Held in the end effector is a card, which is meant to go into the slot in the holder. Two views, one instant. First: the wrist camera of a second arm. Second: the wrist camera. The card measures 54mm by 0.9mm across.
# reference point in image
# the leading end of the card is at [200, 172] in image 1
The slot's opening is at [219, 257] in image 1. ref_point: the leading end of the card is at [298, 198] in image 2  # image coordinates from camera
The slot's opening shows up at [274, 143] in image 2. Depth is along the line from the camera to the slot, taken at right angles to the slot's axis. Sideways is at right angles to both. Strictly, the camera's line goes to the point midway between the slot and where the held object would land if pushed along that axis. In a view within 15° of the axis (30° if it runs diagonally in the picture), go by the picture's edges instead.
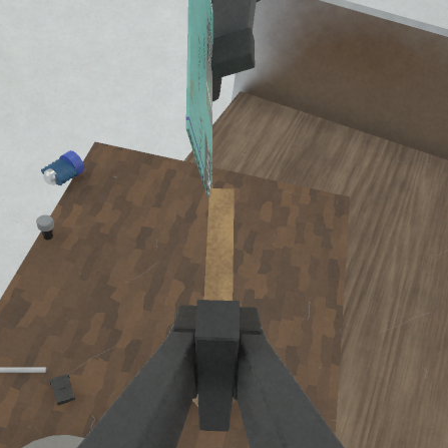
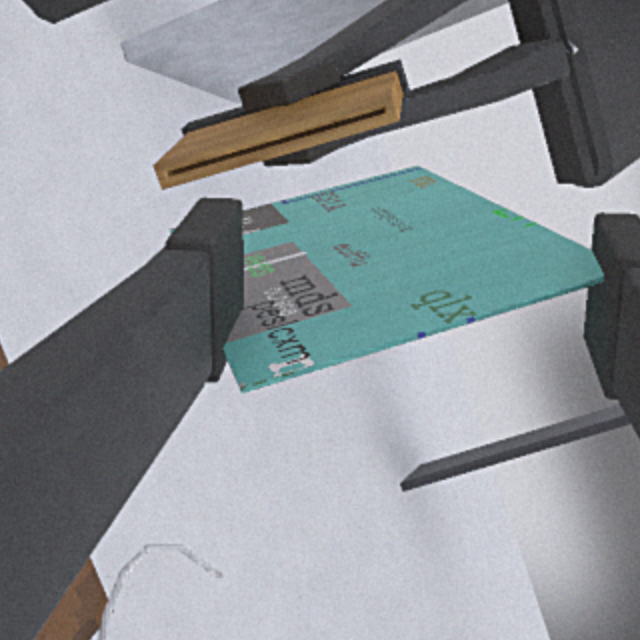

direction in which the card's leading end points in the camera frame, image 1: [-0.01, 0.98, -0.20]
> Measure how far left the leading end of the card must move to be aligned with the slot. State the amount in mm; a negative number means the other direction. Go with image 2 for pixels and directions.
10.3
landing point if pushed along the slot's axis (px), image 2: [313, 163]
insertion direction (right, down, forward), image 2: [0.03, -0.28, 0.96]
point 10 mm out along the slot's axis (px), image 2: [267, 153]
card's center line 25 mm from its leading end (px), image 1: [201, 105]
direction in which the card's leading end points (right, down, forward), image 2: [-0.32, -0.20, 0.93]
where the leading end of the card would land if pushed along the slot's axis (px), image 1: [196, 241]
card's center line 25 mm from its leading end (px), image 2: [327, 224]
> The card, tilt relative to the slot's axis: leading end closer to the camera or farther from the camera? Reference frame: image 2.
farther
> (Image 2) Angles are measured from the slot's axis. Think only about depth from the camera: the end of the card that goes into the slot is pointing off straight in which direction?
Away from the camera
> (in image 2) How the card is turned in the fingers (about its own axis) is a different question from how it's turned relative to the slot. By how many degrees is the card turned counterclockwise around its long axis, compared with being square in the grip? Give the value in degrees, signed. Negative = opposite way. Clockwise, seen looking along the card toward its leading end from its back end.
12.8
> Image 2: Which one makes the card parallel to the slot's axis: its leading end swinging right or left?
right
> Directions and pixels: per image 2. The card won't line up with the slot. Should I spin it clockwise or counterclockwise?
Spin it 6.7° counterclockwise.
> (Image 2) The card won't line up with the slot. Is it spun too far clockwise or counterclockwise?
It's spun 6.7° too far clockwise.
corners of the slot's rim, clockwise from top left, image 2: [169, 171], [379, 109], [381, 115], [171, 176]
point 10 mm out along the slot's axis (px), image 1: [220, 233]
